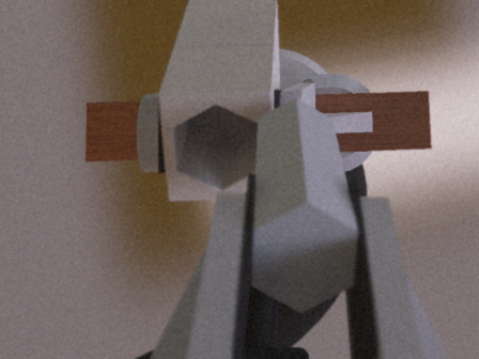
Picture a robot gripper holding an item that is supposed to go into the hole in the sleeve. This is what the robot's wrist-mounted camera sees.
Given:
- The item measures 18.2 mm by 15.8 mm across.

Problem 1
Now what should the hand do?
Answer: Swing the item's tail end 11 degrees farther from the camera, pivoting on its leading end. Turn it 5 degrees counterclockwise, as seen from its tail end. Move the item 16 mm left and 5 mm farther from the camera. Then guide it straight in.
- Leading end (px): (294, 139)
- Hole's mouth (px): (218, 148)
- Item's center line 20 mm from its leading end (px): (297, 178)
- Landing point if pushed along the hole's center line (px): (294, 134)
